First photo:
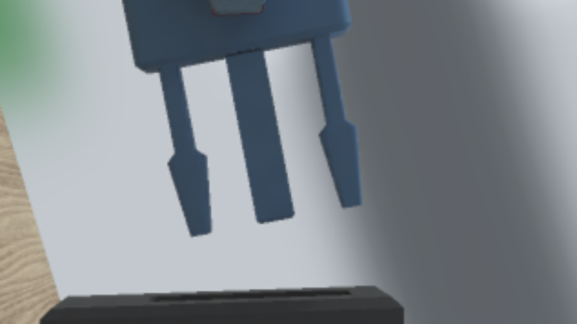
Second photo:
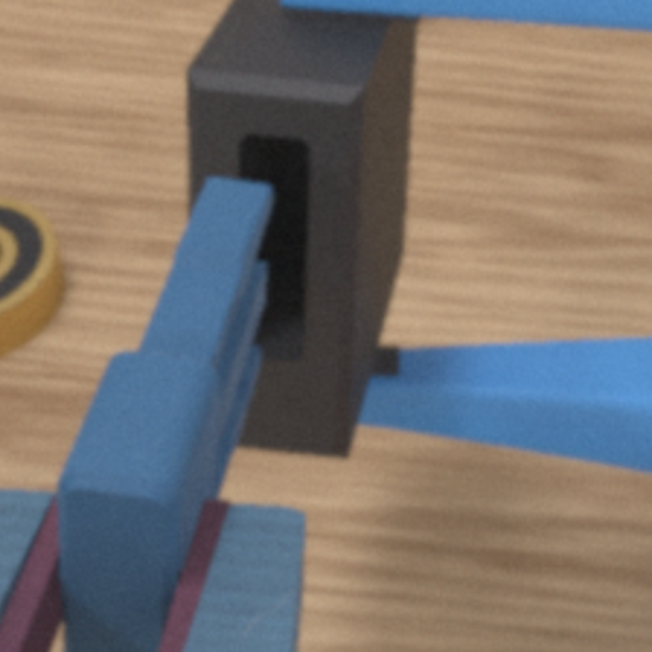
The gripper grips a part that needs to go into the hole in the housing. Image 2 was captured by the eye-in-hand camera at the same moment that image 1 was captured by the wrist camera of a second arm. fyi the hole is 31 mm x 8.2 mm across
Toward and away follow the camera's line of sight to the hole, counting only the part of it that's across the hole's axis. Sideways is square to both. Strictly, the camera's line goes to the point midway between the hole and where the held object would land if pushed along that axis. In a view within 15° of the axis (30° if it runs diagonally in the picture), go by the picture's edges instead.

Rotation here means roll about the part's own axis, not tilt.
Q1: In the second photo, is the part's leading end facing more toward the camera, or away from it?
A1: away

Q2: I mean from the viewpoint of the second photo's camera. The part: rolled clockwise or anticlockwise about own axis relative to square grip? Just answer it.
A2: clockwise

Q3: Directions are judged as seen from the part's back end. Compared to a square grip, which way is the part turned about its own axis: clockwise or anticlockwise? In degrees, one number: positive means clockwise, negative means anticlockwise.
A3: 4
